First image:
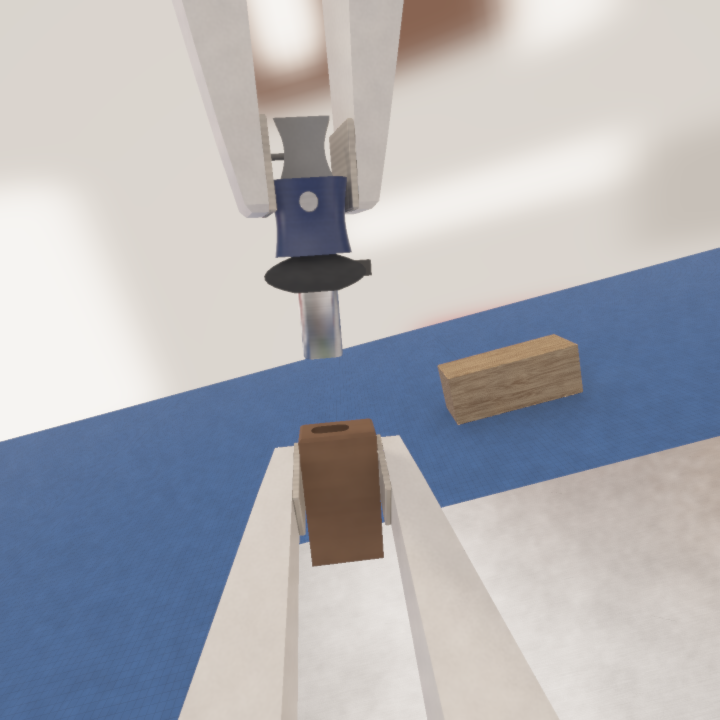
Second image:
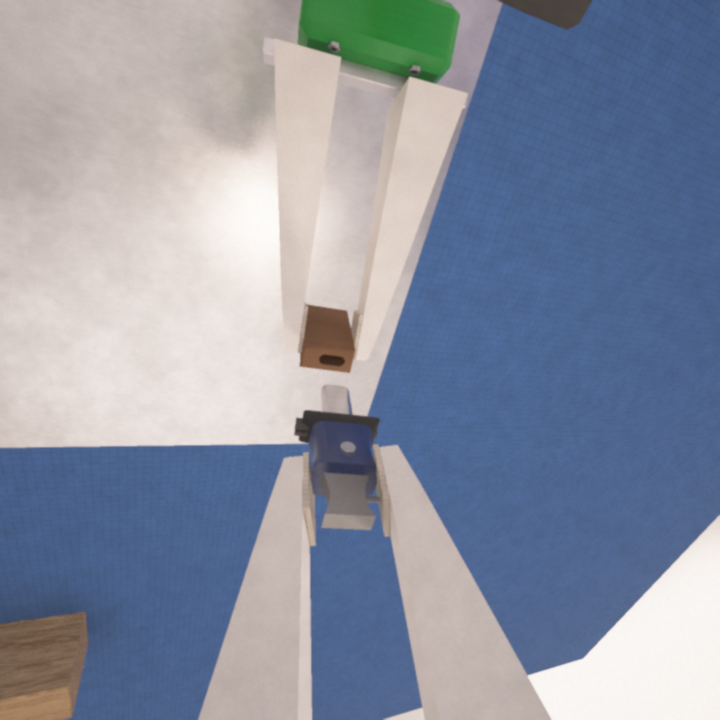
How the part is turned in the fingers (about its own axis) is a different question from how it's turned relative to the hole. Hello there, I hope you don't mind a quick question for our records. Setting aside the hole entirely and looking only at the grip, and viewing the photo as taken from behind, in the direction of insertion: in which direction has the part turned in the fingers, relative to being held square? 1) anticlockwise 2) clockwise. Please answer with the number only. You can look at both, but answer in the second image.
2
